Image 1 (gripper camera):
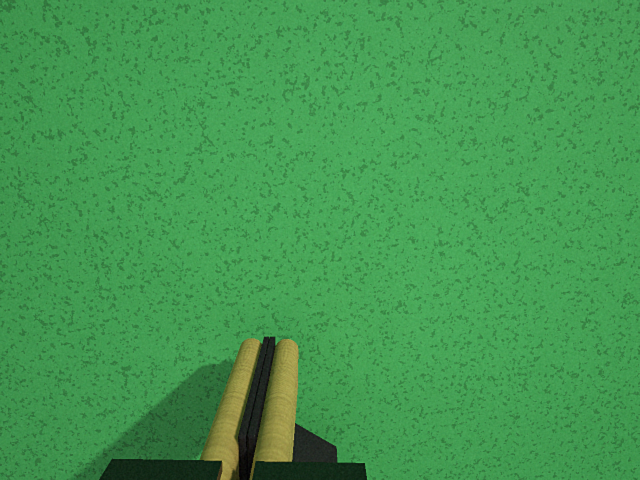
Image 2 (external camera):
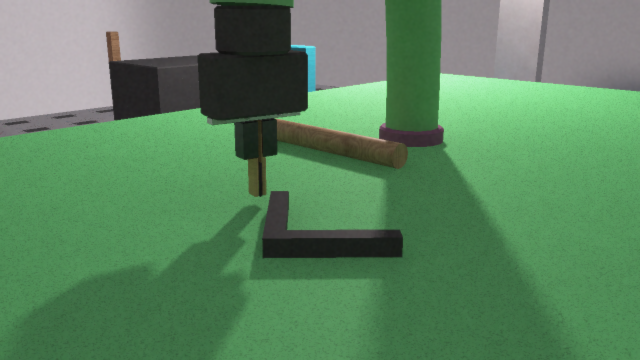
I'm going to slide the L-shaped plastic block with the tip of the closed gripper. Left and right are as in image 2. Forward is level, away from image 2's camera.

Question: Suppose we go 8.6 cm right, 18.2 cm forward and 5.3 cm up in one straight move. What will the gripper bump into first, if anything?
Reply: Nothing
